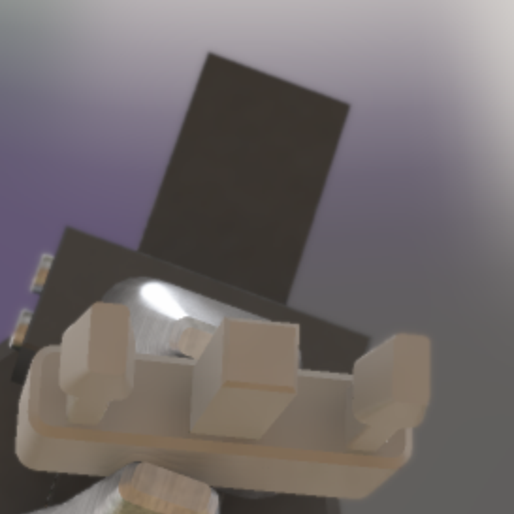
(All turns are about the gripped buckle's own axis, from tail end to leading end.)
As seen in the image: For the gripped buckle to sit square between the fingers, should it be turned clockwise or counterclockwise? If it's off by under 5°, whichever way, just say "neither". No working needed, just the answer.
Clockwise
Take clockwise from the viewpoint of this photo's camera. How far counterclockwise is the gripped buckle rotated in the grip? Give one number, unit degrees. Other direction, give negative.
15
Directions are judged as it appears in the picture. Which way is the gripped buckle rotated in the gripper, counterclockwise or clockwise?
Counterclockwise
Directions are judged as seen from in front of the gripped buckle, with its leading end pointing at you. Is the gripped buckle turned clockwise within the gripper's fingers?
No
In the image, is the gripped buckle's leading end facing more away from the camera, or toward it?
Toward
